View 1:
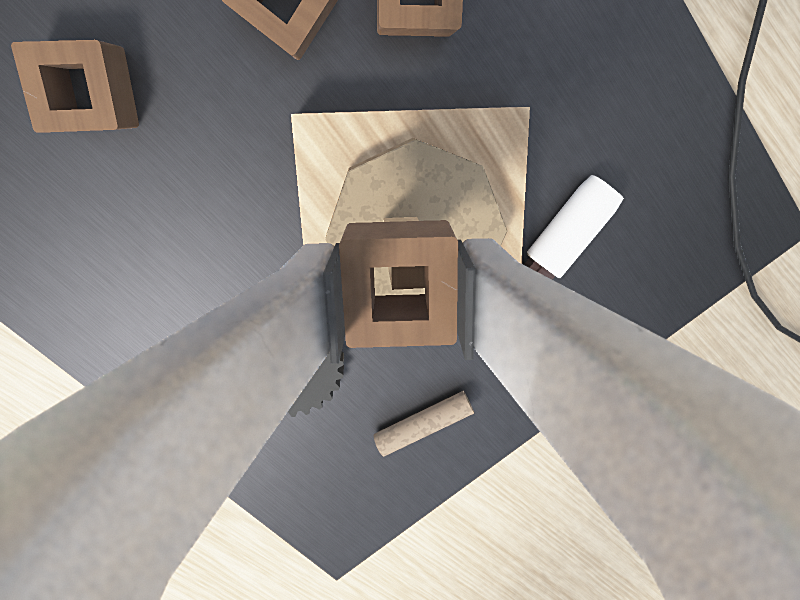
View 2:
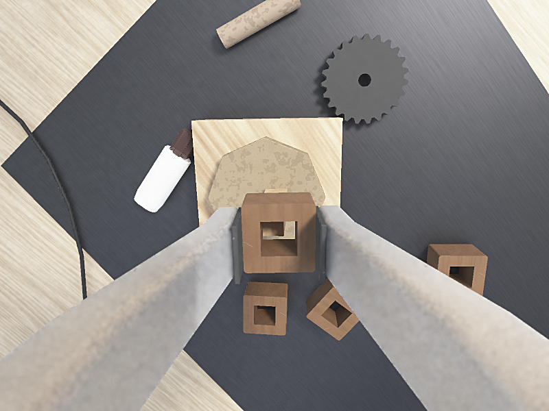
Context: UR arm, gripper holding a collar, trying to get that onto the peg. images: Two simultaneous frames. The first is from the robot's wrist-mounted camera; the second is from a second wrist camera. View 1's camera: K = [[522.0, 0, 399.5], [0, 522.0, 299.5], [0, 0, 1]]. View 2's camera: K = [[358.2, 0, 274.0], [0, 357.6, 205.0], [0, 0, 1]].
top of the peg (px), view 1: (412, 268)
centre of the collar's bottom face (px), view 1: (399, 271)
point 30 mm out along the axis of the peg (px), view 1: (425, 307)
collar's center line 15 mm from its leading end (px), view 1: (399, 288)
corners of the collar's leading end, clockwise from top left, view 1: (345, 222), (449, 219), (449, 316), (352, 318)
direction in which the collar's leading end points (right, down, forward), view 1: [-0.01, -0.35, 0.94]
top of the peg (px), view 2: (270, 223)
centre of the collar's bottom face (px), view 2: (278, 223)
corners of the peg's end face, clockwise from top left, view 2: (256, 210), (283, 210), (283, 236), (257, 236)
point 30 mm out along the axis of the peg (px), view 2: (263, 249)
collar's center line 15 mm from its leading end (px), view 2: (278, 235)
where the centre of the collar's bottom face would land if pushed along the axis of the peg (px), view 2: (278, 223)
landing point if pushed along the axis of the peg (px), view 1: (398, 269)
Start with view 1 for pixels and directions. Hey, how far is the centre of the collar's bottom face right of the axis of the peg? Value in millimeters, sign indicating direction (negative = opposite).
-4
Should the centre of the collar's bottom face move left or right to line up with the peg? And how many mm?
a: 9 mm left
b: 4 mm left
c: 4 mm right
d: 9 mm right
c
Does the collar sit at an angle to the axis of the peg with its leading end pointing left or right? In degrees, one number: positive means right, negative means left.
4
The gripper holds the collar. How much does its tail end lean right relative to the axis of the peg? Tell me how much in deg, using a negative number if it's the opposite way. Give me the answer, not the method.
-4
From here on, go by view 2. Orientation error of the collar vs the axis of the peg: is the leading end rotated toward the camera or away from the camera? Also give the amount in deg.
away, 1°
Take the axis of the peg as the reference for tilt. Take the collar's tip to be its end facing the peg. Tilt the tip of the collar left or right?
Right
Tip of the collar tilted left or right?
Left
